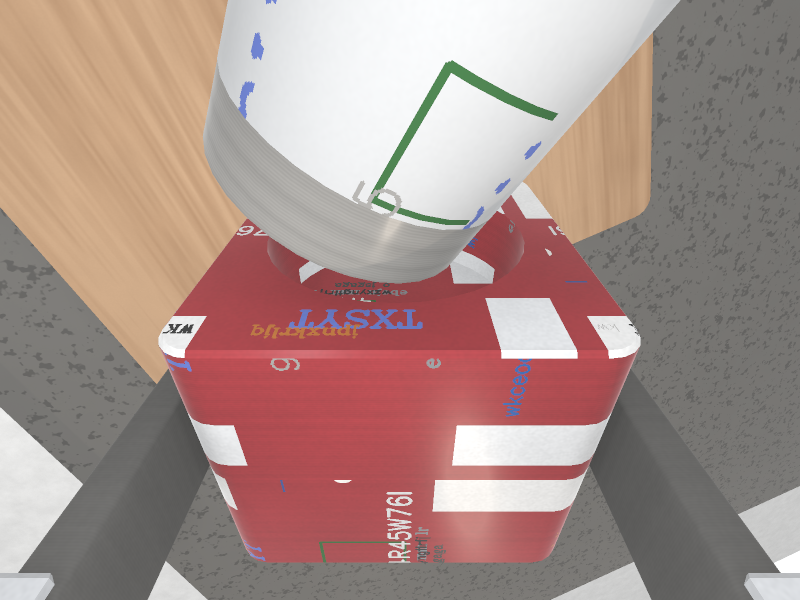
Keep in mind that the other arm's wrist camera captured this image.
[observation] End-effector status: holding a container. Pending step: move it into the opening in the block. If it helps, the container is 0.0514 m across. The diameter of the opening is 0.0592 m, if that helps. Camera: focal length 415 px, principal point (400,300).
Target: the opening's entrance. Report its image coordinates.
(396,231)
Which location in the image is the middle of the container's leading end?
(345,185)
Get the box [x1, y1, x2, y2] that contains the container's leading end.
[214, 106, 446, 280]
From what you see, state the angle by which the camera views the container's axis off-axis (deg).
57°
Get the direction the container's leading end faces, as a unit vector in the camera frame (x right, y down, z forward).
[-0.47, 0.58, 0.66]
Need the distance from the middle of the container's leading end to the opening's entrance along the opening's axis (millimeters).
14.9 mm
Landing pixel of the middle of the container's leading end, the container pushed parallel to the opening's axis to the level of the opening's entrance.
(350,252)
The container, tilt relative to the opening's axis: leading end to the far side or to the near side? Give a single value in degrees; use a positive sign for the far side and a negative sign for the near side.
+17
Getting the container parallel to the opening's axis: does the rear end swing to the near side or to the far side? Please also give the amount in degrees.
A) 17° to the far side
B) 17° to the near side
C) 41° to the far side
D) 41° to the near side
A
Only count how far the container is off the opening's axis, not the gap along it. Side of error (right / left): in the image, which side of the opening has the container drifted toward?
Left
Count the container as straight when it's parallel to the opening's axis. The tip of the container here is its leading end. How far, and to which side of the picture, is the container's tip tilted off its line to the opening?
27° to the left
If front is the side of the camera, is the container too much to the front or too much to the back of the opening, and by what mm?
Too much to the front, 9.9 mm.
